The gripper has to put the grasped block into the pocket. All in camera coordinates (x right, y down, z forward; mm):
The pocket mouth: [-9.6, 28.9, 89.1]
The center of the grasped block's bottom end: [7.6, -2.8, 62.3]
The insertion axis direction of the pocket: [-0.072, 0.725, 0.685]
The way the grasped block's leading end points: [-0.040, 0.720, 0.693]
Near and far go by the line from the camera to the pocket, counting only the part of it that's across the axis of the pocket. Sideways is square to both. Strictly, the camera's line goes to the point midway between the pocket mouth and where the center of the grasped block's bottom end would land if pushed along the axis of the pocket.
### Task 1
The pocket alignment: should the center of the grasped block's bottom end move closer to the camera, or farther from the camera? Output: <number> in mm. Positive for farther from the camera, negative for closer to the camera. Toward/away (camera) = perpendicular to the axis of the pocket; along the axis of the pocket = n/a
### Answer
-3

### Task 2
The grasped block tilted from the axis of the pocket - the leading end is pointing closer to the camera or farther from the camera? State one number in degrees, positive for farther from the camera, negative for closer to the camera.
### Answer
0.7

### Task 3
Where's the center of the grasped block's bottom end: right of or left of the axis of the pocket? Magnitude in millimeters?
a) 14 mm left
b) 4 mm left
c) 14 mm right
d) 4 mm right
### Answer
c

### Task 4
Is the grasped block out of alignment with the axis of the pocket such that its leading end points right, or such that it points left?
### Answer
right
